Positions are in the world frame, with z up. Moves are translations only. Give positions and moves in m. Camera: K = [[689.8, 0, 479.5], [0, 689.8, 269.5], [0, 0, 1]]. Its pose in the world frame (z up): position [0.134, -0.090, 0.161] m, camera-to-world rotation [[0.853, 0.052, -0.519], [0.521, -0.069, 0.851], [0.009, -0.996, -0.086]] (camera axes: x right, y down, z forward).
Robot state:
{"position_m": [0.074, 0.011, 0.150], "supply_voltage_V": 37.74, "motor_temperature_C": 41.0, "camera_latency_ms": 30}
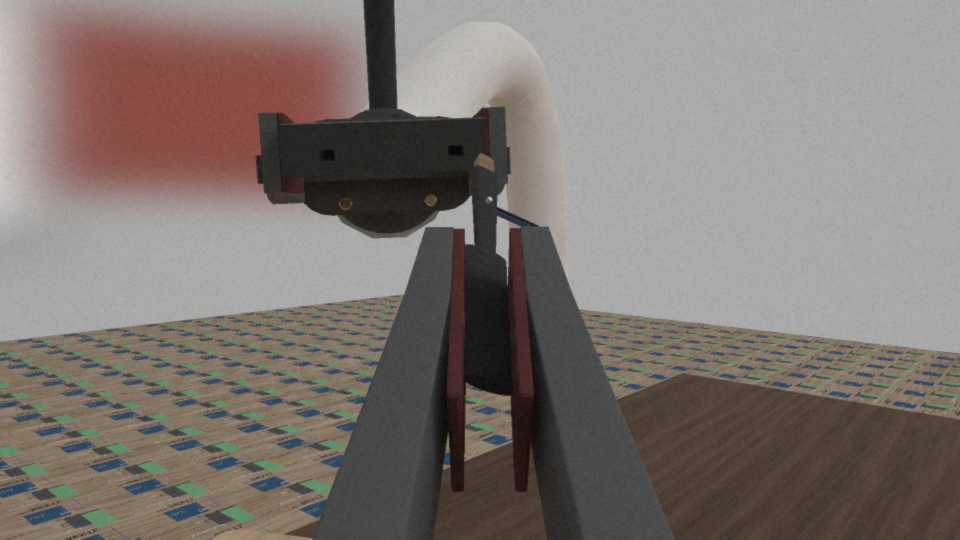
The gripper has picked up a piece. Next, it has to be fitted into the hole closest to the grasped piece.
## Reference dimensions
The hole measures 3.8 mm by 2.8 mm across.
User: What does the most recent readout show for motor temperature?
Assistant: 41.0 C
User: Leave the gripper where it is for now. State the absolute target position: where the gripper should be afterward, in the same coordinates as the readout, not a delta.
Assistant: [0.074, 0.011, 0.150]
